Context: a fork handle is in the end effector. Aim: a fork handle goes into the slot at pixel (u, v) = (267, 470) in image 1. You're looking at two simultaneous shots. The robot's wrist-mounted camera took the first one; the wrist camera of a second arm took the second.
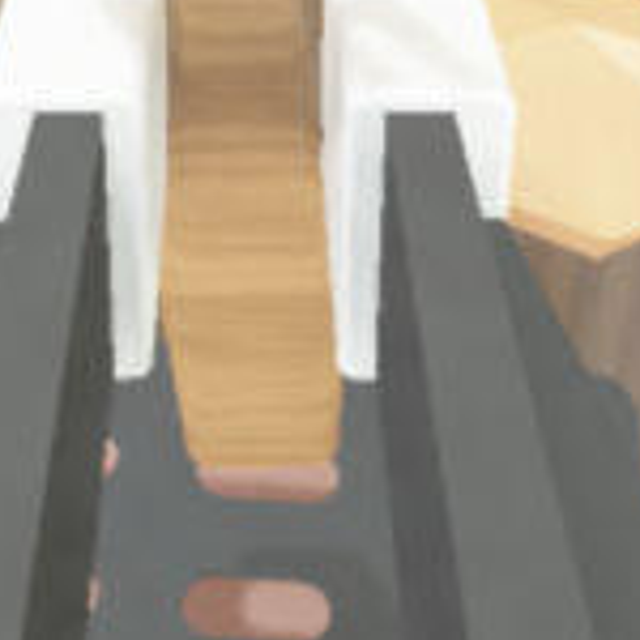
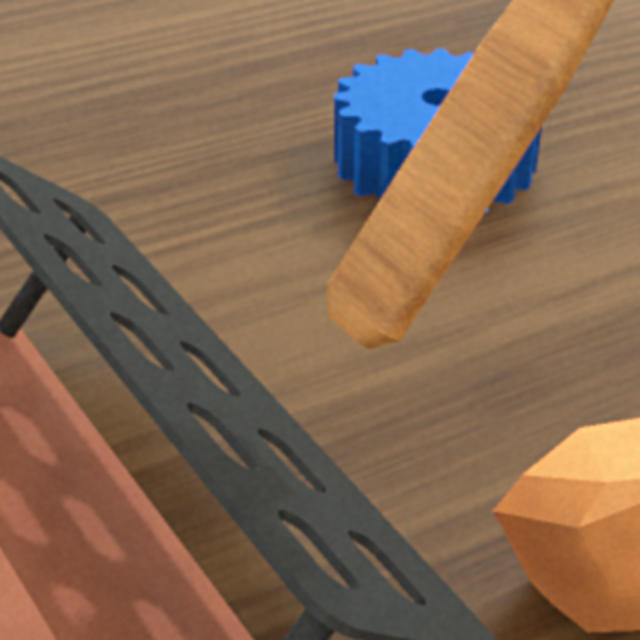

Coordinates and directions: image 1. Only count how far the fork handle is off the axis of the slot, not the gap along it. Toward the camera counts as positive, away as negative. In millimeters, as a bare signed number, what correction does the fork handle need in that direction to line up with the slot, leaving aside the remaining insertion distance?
-7.6

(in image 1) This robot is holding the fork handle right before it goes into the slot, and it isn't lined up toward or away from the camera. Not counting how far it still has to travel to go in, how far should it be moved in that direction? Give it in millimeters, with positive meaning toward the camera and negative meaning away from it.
-7.6 mm

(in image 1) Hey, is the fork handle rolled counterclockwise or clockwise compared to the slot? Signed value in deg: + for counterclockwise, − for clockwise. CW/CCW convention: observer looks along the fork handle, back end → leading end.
5.3

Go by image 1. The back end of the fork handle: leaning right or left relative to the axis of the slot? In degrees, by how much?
left, 0.9°

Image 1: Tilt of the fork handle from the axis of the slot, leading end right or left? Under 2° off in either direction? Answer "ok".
ok
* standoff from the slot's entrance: 24.5 mm
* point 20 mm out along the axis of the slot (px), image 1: x=267, y=404
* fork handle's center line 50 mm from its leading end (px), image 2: x=524, y=63
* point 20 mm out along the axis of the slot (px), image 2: x=360, y=366
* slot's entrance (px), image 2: x=291, y=459
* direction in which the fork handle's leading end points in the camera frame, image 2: [-0.54, 0.81, 0.22]
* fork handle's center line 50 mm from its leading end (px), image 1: x=252, y=269
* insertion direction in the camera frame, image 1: [0.01, 0.56, 0.83]
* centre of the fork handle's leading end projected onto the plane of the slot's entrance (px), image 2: x=262, y=450

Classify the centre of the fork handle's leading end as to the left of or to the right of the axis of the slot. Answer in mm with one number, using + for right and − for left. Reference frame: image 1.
-0.5
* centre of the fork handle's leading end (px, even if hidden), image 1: x=263, y=451
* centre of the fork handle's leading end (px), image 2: x=350, y=332

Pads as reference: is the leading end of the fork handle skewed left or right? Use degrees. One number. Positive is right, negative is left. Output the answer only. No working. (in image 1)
1.6

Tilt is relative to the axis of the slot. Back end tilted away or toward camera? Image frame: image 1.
toward

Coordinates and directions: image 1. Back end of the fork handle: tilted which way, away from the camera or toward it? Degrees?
Toward the camera, 4.5°
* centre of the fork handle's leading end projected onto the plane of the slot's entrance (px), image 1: x=263, y=528
